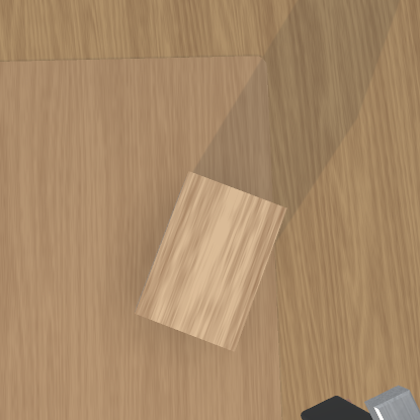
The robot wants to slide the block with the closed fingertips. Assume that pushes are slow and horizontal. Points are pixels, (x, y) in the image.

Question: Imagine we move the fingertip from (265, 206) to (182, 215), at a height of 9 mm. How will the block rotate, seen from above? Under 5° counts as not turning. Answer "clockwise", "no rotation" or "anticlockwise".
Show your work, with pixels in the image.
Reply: In the image, it goes mostly left.
The center of mass is at (203, 262). Projected to the push's height, it's at (197, 264).
The push's line passes above the center of mass.
Pushing left, above the center of mass, turns it counterclockwise.
Answer: anticlockwise
